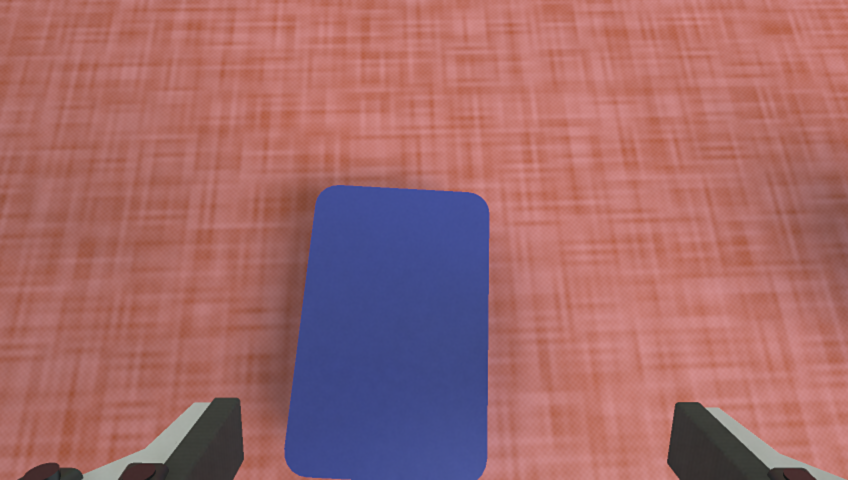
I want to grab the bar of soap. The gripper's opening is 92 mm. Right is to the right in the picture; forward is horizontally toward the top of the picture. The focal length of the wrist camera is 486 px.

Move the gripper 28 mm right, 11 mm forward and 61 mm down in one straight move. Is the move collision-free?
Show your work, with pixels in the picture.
Path of the gripper's tip: (458, 430) to (522, 384)
Height above the table: 60 mm to -1 mm
After 35 mm, a finger hits the bar of soap at (318, 422).
Answer: No.
